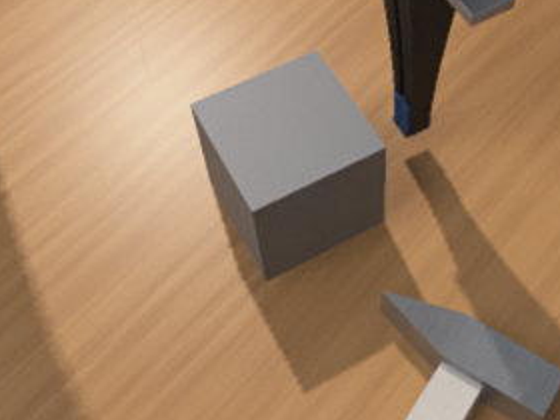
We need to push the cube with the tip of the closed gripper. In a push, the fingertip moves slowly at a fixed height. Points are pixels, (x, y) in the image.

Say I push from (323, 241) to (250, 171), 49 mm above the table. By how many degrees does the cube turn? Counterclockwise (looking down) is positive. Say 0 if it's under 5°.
-27
